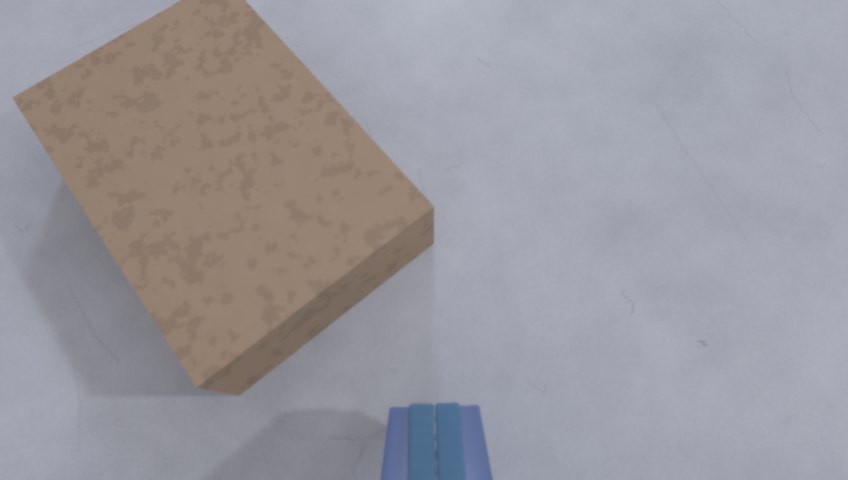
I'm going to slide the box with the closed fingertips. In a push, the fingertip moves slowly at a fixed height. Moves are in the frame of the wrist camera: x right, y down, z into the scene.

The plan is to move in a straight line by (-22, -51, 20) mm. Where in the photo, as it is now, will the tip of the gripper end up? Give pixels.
(358, 226)

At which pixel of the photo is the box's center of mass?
(230, 173)

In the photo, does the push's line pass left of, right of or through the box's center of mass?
Right of it

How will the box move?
It slides, and turns counterclockwise by about 10° (seen from above).
